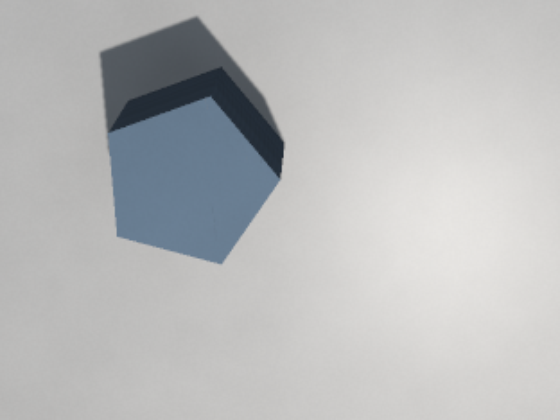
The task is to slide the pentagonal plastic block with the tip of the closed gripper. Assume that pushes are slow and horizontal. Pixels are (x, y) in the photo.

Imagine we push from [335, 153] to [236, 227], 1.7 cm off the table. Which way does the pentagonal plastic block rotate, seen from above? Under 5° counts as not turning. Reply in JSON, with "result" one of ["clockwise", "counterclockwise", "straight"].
{"result": "clockwise"}
